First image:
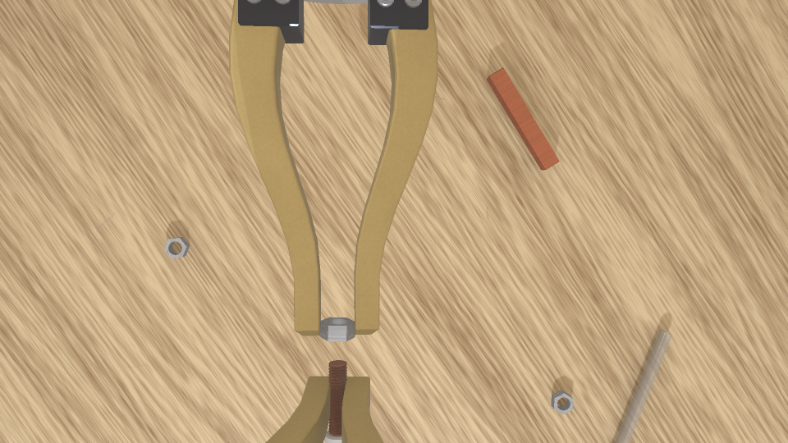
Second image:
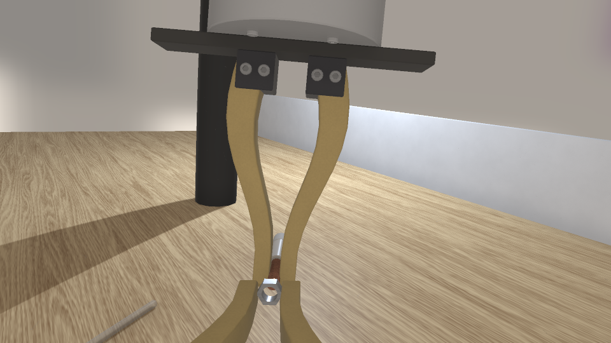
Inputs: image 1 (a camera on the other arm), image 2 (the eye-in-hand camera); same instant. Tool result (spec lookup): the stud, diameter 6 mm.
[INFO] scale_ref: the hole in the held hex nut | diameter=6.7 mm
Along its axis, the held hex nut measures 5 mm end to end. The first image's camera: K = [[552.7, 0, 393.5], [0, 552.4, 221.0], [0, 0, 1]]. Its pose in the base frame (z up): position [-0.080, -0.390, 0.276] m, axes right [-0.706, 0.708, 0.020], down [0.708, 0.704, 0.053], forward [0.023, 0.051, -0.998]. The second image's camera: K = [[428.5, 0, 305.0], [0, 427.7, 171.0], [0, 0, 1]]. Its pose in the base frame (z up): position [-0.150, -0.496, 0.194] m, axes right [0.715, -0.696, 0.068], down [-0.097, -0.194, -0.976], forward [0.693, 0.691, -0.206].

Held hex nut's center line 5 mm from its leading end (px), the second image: (269, 294)
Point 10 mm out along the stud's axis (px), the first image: (337, 331)
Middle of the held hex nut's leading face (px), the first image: (337, 337)
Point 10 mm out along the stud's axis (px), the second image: (270, 295)
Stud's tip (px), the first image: (337, 362)
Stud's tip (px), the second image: (272, 284)

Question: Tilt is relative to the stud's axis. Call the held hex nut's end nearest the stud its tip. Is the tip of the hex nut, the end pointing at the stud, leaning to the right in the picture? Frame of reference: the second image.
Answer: Yes

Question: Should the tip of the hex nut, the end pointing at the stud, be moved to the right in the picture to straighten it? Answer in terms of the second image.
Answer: No

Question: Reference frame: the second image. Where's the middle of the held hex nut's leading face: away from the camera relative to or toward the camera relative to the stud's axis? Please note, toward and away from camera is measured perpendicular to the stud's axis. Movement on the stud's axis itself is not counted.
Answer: Toward

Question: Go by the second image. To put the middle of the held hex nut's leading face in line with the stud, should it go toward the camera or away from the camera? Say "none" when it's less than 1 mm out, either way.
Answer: Away
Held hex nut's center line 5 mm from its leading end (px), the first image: (337, 321)
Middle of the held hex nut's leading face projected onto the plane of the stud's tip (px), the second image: (272, 279)
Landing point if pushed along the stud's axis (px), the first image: (337, 364)
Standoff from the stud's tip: 8.7 mm
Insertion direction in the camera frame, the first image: [0.00, 1.00, 0.04]
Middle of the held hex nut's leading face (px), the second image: (271, 289)
